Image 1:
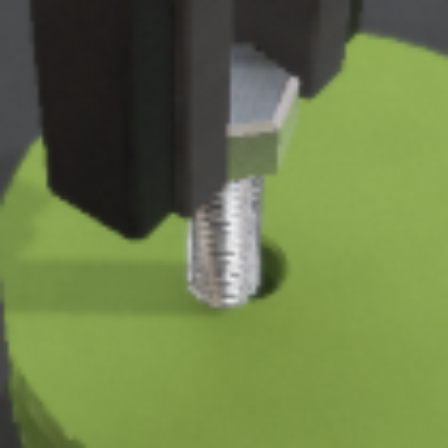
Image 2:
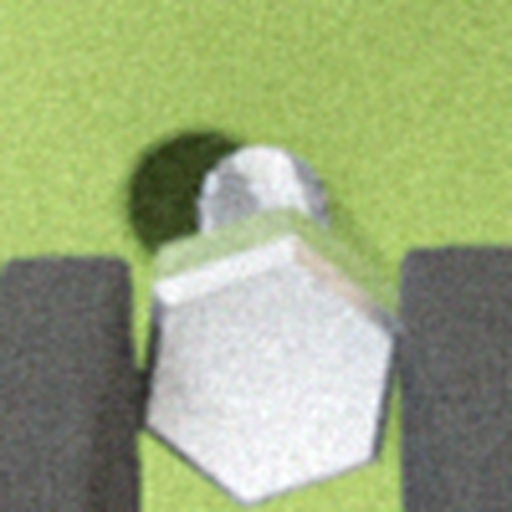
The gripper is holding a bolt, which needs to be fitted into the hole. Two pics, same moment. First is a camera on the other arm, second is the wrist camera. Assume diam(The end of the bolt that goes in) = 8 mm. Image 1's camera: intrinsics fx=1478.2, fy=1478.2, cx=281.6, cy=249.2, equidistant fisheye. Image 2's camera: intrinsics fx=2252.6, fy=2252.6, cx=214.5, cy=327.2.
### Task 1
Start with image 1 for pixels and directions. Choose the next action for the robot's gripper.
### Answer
Move the bolt 0.2 cm right and 0.3 cm farther from the camera. Then guide it straight in.
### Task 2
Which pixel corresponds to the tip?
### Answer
(223, 282)
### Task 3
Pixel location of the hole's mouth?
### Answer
(242, 266)
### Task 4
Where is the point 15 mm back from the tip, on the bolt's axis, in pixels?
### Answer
(225, 195)
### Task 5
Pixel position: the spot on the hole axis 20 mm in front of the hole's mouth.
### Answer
(245, 147)
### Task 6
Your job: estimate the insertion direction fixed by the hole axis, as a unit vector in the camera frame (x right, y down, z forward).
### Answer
[-0.04, 0.64, 0.77]
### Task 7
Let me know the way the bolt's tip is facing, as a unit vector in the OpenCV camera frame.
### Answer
[-0.05, 0.63, 0.77]
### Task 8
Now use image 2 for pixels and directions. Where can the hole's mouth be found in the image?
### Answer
(200, 207)
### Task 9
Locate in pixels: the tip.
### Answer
(264, 207)
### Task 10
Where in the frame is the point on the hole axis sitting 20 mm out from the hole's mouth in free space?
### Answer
(193, 311)
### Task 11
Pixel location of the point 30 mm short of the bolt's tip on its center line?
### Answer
(268, 371)
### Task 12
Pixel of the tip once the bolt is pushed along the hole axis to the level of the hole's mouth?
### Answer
(264, 202)
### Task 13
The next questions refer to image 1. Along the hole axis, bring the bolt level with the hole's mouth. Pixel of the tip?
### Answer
(223, 289)
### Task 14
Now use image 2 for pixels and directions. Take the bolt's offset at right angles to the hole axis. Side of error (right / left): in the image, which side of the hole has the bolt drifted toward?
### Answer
Right
